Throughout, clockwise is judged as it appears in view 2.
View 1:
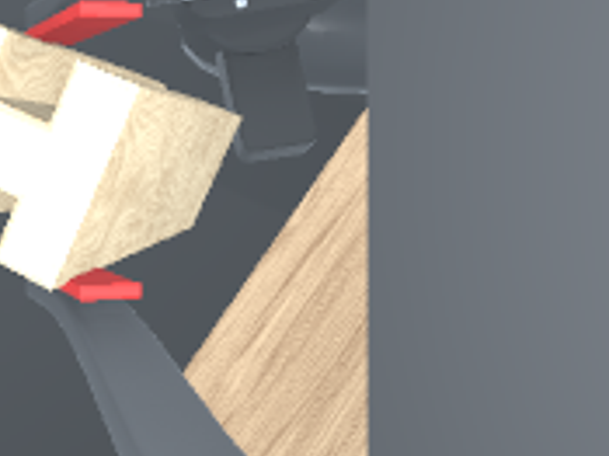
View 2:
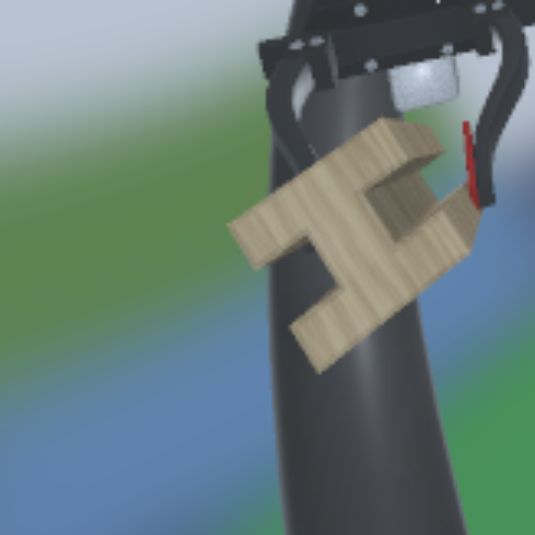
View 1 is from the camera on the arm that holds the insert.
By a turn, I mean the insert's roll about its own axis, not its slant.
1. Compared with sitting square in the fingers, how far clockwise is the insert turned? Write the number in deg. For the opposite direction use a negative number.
-24.1
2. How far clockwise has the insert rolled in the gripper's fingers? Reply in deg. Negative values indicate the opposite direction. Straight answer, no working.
-24.1
